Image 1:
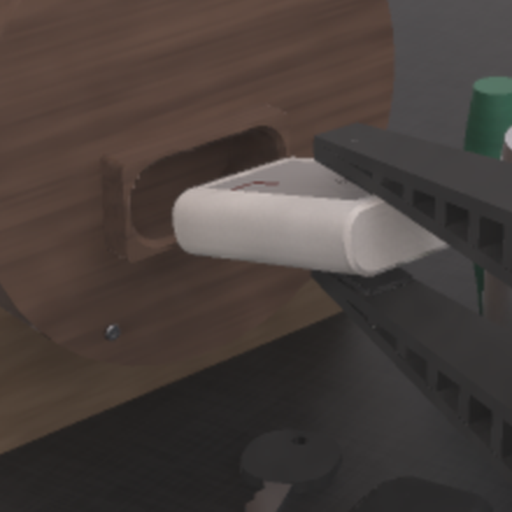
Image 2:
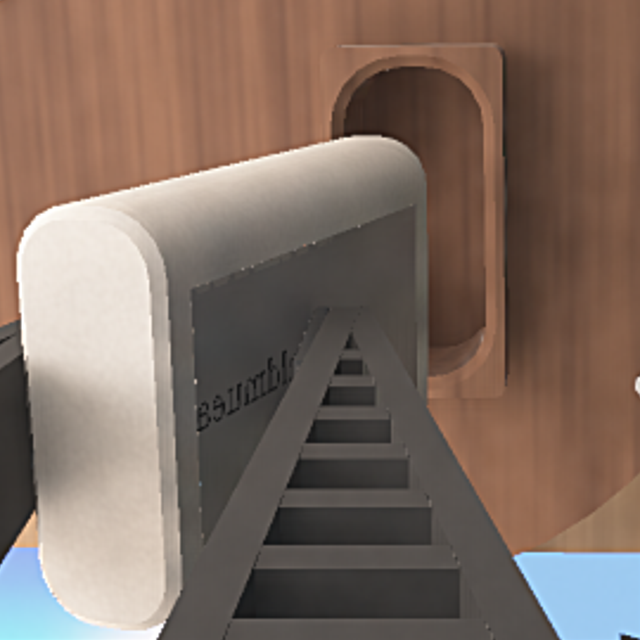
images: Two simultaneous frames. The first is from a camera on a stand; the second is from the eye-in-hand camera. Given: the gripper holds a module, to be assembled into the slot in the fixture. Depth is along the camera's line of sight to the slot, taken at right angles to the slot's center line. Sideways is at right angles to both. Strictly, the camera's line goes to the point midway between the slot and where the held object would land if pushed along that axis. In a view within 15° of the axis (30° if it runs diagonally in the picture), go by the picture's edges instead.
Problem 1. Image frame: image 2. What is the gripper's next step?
Tilt the module's back end 15 degrees to the right, pivoting on its leading end. Move the module 0.30 cm to the right and 0.53 cm toward the top of the picture. Then push it straight in.
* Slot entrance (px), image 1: x=210, y=185
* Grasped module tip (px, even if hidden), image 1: x=241, y=204
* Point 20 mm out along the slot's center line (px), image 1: x=261, y=211
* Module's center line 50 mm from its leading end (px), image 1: x=376, y=217
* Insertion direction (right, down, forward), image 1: [-0.66, -0.22, 0.71]
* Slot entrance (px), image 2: x=414, y=227
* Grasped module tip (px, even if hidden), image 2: x=375, y=290
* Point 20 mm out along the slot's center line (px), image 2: x=397, y=250
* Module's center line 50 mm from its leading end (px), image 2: x=178, y=387
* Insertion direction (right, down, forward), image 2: [0.07, -0.25, 0.97]
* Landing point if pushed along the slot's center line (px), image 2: x=393, y=264
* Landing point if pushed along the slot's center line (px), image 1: x=192, y=180

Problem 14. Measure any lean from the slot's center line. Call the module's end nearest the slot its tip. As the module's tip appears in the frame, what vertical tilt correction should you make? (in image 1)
Tip tilted up

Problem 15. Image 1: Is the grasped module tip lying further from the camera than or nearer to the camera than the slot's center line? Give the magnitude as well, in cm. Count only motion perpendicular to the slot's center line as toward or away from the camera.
Nearer, 0.60 cm
